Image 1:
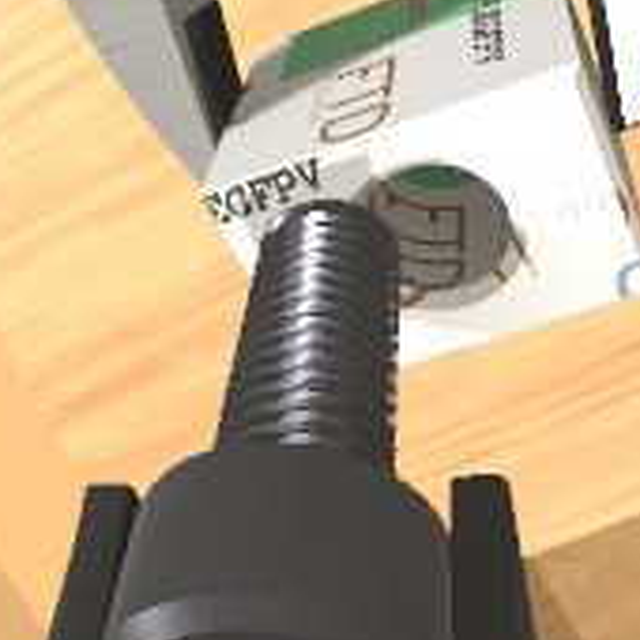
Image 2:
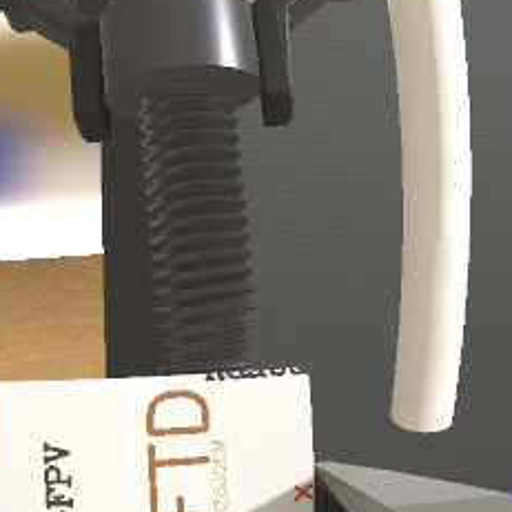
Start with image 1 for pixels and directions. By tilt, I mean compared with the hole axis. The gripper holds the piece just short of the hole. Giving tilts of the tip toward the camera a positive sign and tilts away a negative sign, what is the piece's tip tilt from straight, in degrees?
-3°

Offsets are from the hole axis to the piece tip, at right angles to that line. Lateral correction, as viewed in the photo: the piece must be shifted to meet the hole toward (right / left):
Right

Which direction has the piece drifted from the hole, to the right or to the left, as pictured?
It has drifted to the left.

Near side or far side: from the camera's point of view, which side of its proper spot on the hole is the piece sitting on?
Far side

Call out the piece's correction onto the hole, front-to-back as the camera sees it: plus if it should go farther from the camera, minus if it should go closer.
-4.5 mm
